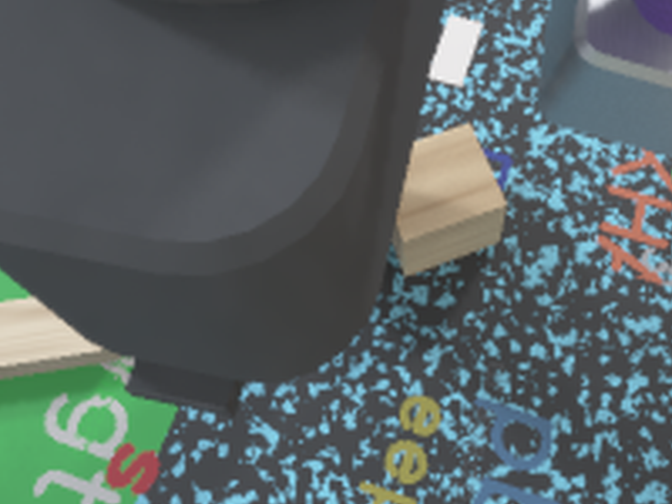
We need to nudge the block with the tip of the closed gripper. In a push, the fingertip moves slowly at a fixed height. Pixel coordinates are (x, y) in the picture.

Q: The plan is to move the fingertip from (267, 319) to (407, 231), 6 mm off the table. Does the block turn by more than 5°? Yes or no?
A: No
